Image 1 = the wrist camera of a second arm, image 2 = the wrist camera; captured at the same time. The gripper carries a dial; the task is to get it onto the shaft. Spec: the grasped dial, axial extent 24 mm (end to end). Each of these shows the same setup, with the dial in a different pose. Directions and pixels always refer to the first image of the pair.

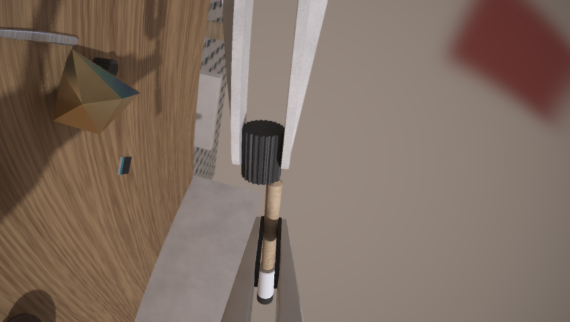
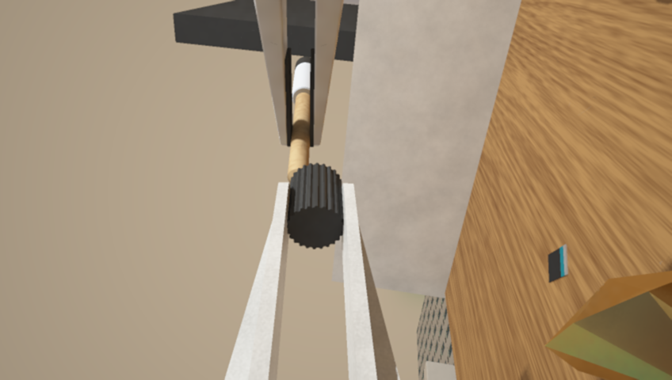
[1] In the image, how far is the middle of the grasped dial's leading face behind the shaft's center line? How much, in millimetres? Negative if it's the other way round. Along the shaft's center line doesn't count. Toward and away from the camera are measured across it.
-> 0
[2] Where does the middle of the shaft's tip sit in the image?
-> [274, 179]

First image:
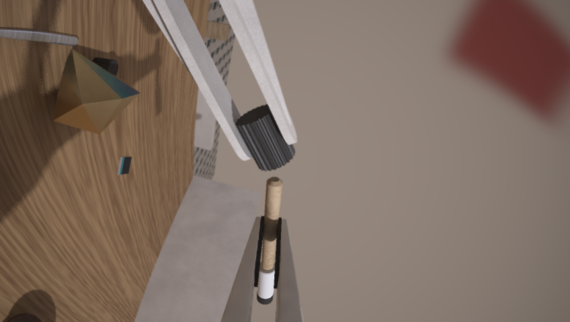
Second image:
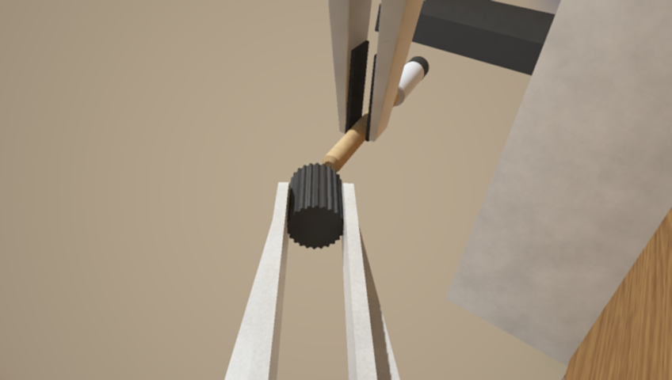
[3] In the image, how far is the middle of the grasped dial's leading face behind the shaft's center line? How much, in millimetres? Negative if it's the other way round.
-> 1
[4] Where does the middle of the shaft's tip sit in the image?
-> [274, 179]

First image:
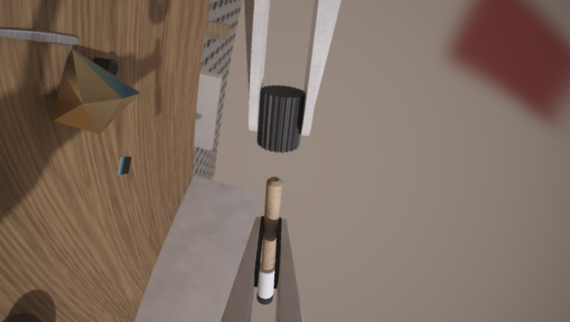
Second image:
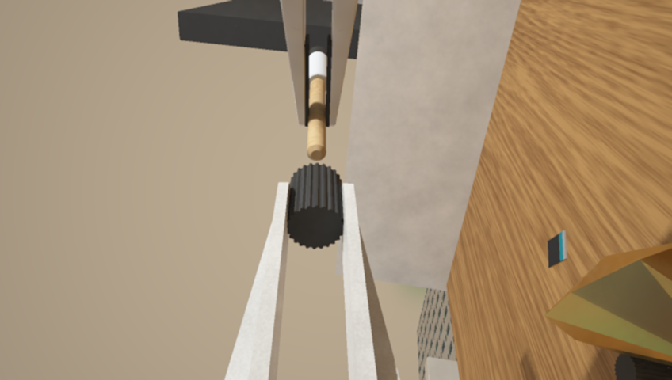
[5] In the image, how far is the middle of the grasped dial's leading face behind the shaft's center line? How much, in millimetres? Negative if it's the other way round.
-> 0
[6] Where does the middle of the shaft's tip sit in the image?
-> [274, 179]

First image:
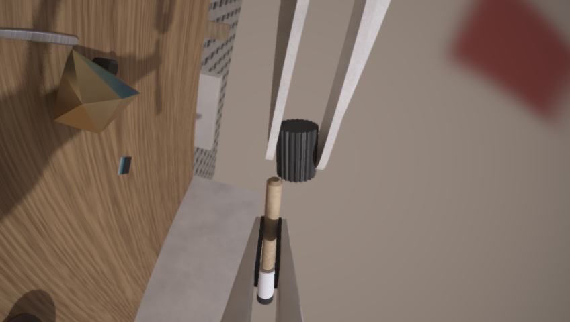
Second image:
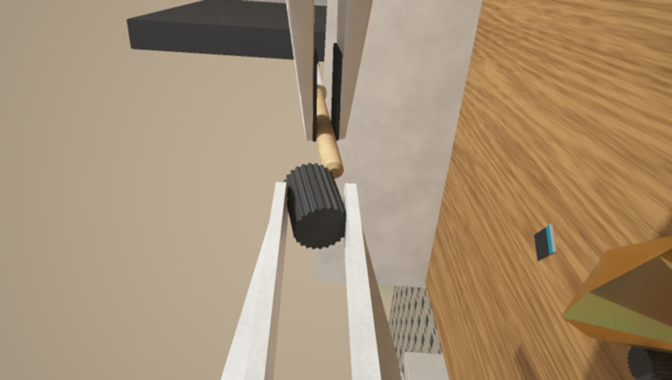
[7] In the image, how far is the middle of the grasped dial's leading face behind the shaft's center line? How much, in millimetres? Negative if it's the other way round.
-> 2
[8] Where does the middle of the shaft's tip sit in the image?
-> [274, 179]

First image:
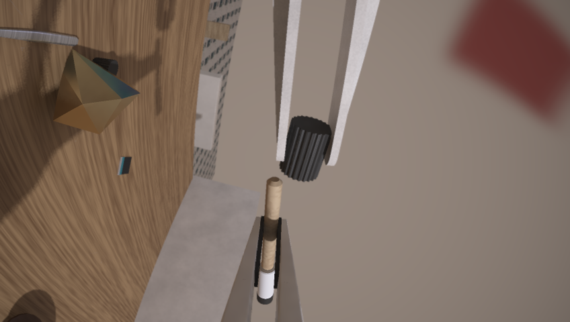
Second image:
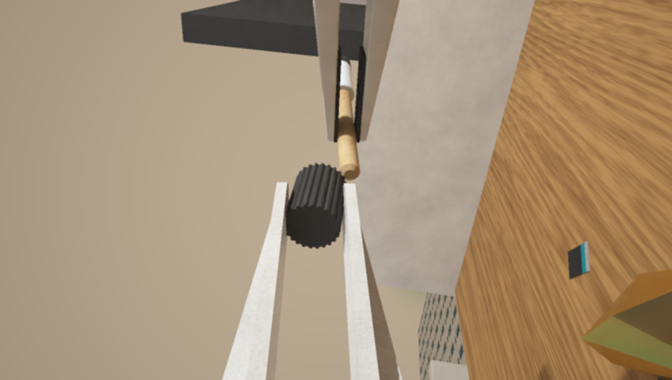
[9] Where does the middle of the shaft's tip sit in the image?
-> [274, 179]
